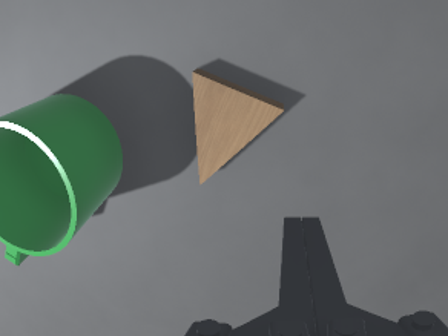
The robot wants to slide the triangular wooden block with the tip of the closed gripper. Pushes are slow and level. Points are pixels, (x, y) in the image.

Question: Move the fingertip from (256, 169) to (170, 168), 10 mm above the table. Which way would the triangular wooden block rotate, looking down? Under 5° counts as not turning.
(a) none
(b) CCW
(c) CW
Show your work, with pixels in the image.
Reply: In the image, it goes mostly left.
The center of mass is at (226, 120).
The push's line passes below the center of mass.
Pushing left, below the center of mass, turns it clockwise.
Answer: c
